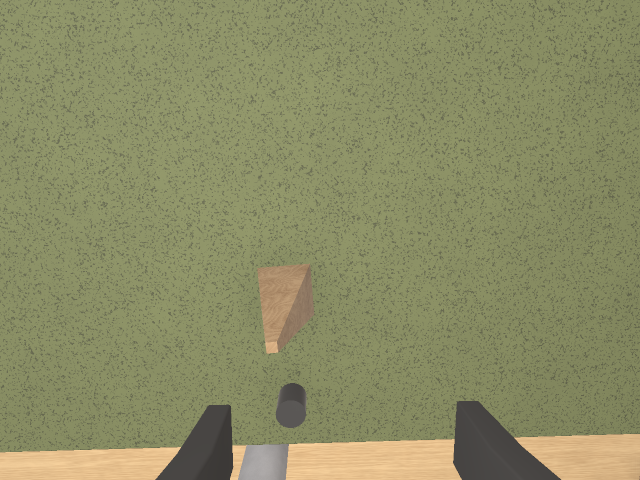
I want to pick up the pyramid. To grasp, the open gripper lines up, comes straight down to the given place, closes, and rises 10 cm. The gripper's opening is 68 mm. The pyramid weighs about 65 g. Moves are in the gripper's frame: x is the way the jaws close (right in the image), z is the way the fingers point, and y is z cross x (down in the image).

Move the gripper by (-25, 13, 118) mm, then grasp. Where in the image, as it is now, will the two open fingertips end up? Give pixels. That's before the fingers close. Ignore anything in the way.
(236, 326) and (340, 325)

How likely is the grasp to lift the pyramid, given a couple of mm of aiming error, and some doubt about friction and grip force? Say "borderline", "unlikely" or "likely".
likely

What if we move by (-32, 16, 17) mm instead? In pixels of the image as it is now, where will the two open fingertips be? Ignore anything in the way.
(155, 446) and (345, 442)

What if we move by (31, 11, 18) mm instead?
(330, 429) and (515, 426)

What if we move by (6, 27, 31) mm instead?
(267, 444) and (434, 441)

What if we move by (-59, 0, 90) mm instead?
(164, 324) and (285, 323)
